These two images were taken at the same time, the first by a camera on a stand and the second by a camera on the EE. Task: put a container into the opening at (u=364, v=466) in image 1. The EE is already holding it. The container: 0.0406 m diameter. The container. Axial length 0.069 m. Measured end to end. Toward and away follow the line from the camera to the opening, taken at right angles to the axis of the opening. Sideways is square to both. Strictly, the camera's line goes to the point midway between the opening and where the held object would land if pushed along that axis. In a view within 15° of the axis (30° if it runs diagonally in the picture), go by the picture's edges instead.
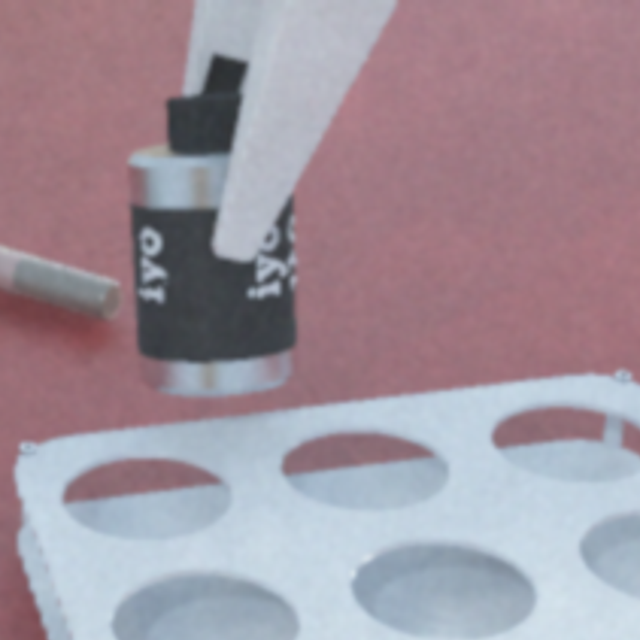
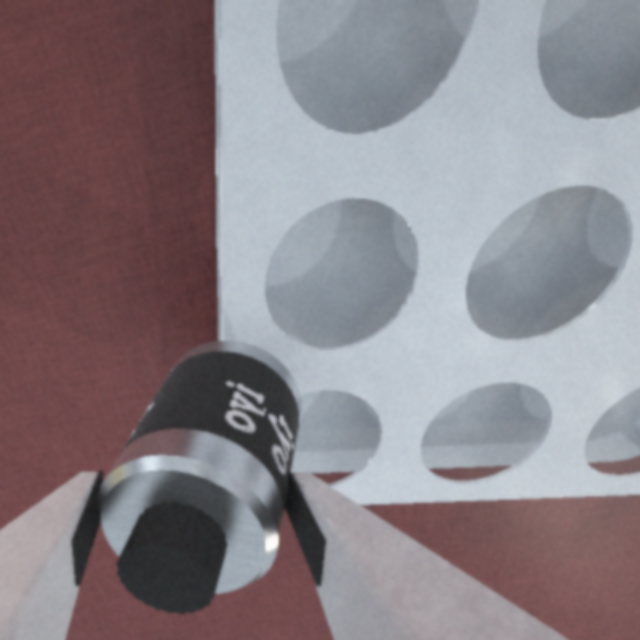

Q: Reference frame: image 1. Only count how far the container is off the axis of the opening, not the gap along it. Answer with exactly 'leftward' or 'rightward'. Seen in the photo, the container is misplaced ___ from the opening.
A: leftward

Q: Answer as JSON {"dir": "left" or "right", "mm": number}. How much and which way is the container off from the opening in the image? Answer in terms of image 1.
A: {"dir": "left", "mm": 38}

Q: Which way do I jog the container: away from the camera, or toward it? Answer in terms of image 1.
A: toward

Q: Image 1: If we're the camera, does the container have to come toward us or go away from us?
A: toward us

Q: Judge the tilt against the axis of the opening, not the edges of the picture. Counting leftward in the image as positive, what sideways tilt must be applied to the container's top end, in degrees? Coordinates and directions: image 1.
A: -4°

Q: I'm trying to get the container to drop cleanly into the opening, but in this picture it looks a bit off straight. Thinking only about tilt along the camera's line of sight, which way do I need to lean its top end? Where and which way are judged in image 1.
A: Toward the camera

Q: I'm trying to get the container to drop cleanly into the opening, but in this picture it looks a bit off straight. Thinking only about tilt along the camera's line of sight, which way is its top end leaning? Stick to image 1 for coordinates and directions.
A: Away from the camera

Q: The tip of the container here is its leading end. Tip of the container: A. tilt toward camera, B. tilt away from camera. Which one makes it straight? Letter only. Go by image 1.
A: B
